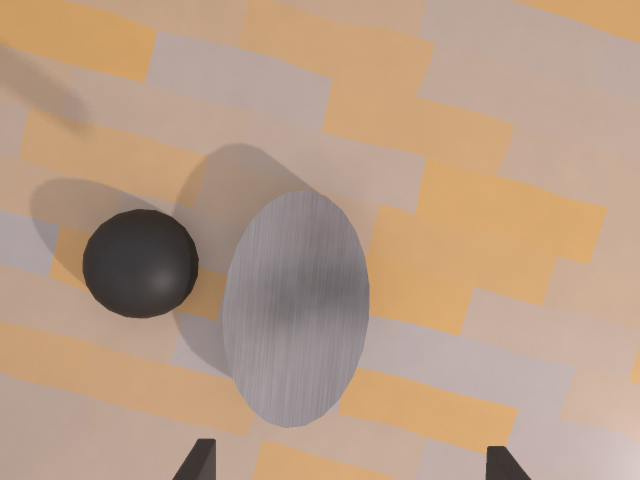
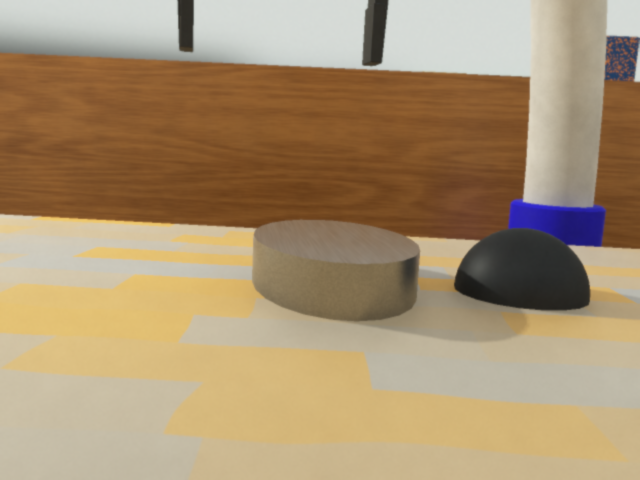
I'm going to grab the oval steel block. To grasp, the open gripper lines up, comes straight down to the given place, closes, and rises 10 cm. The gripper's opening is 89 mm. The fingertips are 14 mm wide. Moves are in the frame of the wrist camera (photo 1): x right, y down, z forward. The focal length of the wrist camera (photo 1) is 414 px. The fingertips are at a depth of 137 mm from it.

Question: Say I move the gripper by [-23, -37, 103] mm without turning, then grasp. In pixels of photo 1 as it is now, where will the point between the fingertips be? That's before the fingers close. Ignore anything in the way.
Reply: [297, 304]

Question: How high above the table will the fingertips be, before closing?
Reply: 7 mm

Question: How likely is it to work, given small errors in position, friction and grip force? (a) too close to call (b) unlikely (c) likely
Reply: c

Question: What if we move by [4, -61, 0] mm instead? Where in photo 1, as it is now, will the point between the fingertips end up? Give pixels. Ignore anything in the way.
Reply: [362, 282]

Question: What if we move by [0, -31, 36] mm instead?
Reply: [344, 345]

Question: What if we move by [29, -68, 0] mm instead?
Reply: [436, 260]

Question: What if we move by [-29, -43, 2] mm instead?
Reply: [262, 335]

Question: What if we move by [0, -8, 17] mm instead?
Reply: [347, 418]

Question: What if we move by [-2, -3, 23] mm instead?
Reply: [341, 426]

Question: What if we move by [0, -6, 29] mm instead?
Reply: [345, 412]
